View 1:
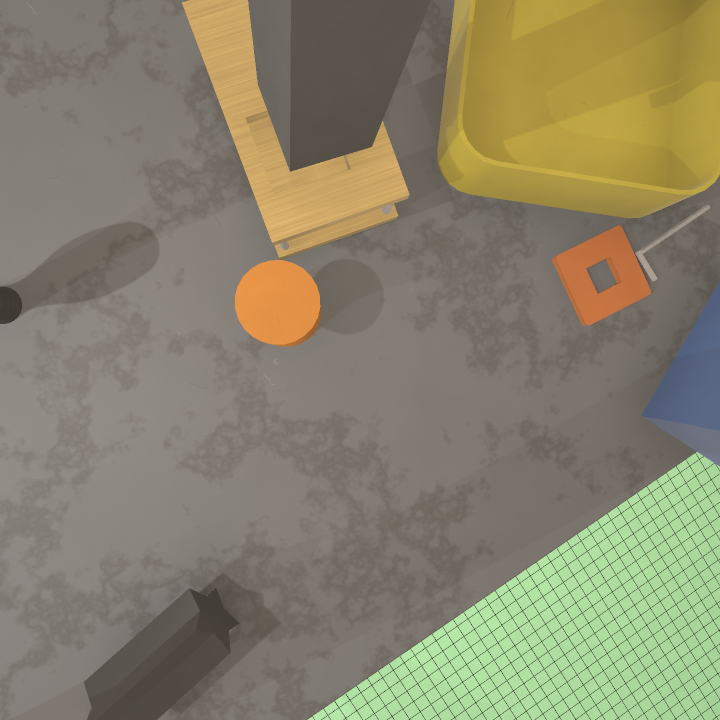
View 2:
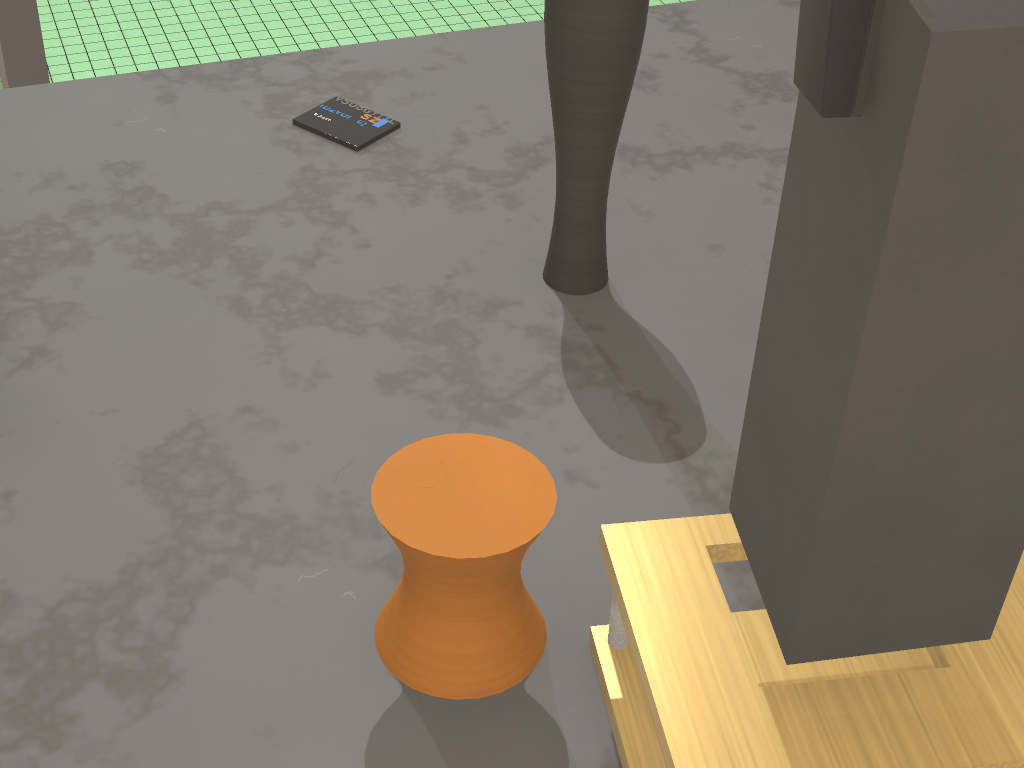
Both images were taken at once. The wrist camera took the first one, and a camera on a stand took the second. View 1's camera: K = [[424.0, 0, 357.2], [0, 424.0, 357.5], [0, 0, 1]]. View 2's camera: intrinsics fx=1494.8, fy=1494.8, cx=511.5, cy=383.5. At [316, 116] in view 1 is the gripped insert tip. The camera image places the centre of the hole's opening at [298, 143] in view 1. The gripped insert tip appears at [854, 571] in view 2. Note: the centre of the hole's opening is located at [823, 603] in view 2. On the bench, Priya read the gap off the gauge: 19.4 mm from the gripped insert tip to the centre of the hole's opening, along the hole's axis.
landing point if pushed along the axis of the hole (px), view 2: [837, 637]

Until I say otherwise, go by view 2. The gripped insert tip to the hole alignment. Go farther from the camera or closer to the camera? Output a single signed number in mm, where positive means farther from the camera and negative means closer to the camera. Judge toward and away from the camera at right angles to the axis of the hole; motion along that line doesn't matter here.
8.5

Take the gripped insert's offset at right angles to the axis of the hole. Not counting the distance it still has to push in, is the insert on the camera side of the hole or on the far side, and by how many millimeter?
On the camera side, 8.5 mm.

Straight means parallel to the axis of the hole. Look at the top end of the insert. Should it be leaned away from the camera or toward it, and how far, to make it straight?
Away from the camera, 4.7 degrees
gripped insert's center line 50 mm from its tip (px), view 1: [325, 35]
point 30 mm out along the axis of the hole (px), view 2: [848, 498]
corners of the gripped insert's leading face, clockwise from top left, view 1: [257, 84], [341, 62], [371, 147], [289, 171]
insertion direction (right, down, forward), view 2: [-0.04, 0.79, 0.61]
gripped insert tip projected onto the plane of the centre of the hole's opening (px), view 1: [316, 138]

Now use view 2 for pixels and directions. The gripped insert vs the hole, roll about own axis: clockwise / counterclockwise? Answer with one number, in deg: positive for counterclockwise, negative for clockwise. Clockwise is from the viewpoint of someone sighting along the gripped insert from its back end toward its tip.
0.0
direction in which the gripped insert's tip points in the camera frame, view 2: [-0.02, 0.74, 0.68]

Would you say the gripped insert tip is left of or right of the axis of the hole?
right

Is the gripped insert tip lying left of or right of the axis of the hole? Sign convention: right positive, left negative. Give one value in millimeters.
4.4
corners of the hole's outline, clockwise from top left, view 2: [705, 545], [880, 529], [951, 666], [759, 687]
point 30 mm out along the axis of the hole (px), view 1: [294, 109]

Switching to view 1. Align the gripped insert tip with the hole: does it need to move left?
yes
